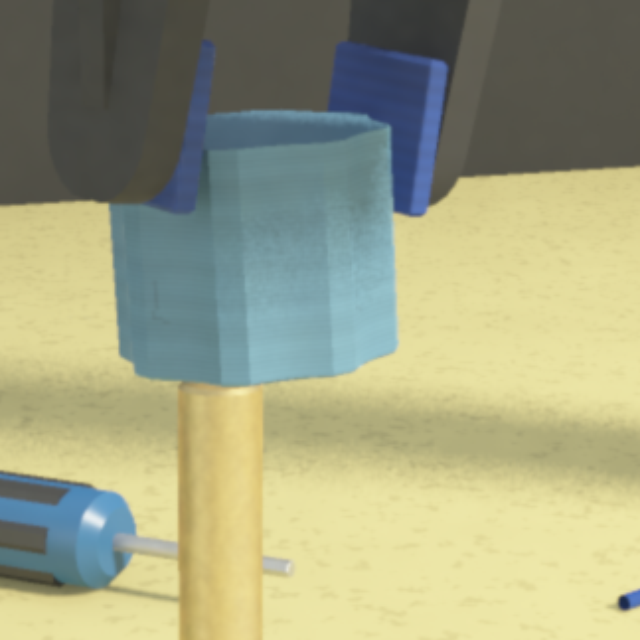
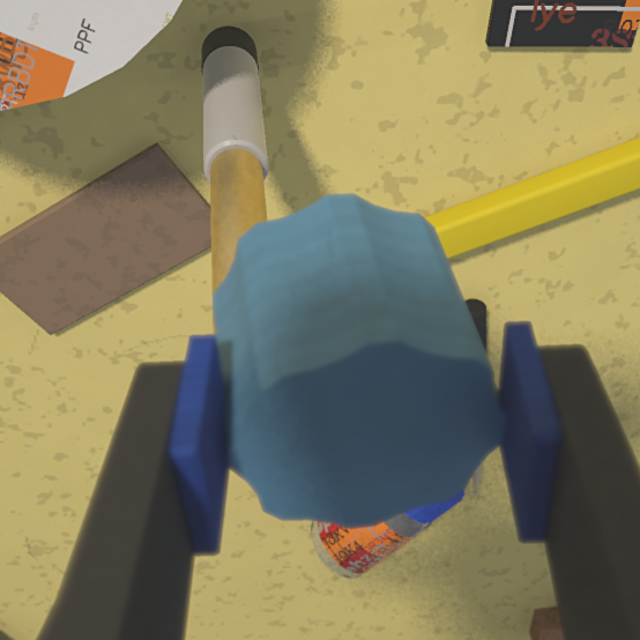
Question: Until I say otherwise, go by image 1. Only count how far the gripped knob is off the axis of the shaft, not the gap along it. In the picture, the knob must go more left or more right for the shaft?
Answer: More left

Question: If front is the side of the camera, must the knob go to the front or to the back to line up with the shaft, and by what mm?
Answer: To the back, 21.6 mm.

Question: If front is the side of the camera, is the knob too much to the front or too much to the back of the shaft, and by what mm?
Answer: Too much to the front, 21.6 mm.

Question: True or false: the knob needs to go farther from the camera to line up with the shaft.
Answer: True

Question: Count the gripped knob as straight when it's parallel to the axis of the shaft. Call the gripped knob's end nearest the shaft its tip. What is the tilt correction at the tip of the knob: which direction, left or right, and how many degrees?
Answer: Left, 3°

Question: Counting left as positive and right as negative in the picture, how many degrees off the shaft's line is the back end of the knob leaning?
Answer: 3°
